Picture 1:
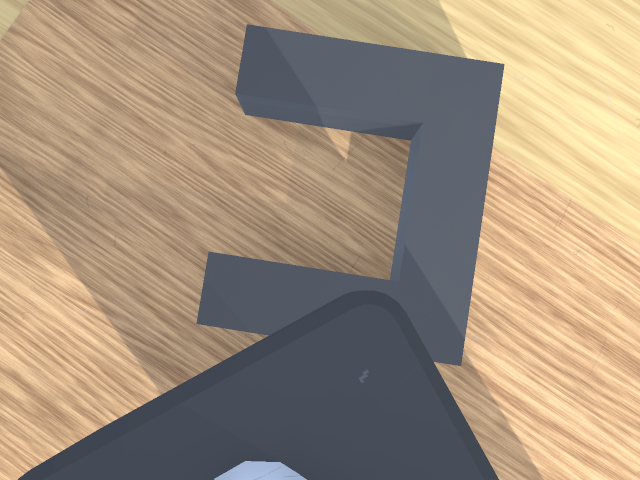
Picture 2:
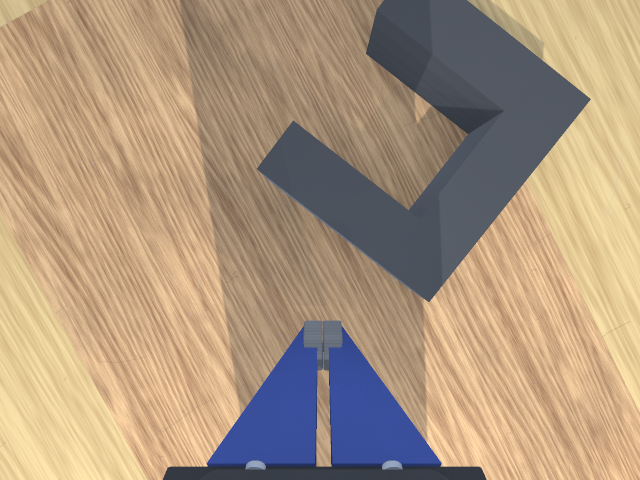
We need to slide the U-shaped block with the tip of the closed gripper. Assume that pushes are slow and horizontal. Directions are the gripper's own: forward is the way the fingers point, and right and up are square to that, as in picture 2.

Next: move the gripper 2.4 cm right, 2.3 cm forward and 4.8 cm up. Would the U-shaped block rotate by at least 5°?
No.
